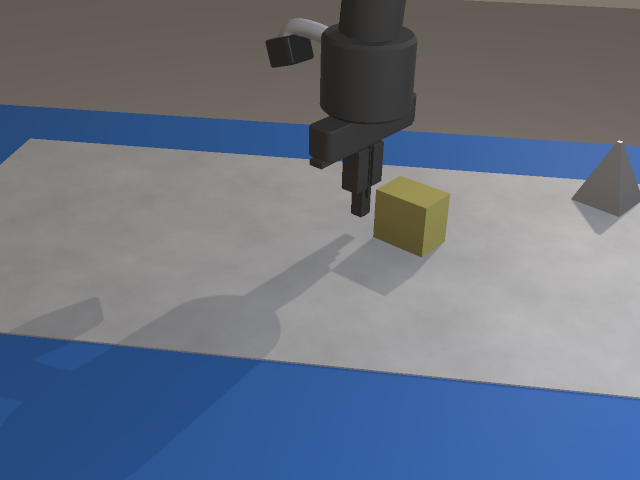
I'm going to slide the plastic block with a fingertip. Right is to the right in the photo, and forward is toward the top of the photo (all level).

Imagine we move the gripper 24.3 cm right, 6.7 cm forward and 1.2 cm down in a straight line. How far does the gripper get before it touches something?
About 1.8 cm
